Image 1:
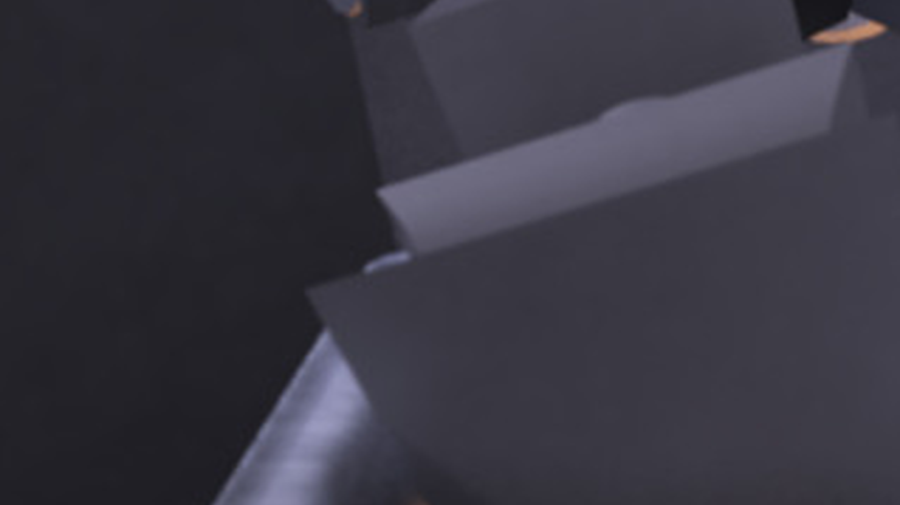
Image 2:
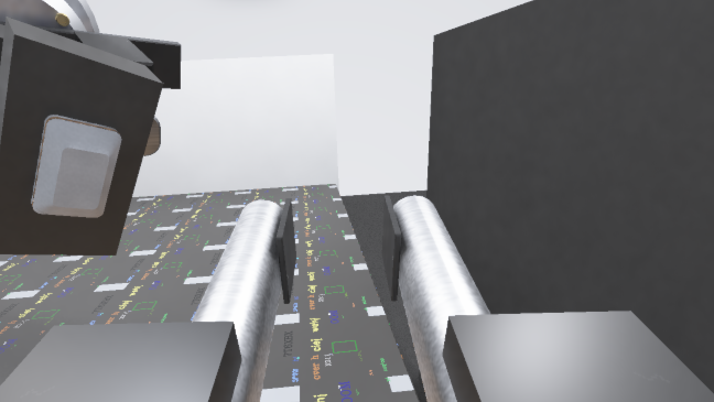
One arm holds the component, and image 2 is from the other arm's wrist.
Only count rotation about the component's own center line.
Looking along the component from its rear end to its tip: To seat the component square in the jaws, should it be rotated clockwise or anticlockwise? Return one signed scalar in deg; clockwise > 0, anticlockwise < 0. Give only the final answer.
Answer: +16
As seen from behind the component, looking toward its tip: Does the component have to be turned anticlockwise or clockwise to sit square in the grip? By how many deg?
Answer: 16° clockwise
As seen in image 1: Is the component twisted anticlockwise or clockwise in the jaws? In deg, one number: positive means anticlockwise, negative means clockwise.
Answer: +16
